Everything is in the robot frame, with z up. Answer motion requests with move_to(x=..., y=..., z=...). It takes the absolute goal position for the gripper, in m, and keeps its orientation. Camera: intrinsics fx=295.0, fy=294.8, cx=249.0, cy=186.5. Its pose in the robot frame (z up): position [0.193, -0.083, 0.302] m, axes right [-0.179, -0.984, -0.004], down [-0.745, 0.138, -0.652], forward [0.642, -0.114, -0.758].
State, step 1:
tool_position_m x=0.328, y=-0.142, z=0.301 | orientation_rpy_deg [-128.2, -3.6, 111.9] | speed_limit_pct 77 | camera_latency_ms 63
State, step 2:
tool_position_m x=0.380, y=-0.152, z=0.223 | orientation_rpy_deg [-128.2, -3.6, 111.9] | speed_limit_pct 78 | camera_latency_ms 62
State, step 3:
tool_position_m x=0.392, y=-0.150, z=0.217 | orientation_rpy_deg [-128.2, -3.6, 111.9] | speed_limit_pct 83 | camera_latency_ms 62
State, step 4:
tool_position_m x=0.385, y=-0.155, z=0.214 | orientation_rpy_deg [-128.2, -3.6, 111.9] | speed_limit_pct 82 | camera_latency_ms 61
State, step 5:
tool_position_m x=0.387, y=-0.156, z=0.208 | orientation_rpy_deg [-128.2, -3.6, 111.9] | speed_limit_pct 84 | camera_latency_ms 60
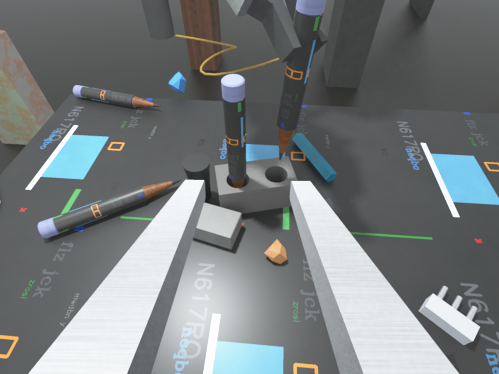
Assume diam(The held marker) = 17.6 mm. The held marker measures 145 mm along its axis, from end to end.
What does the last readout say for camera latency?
60 ms
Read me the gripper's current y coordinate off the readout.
-0.156 m
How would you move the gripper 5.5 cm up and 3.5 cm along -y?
move_to(x=0.387, y=-0.191, z=0.263)
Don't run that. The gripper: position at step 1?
x=0.328, y=-0.142, z=0.301
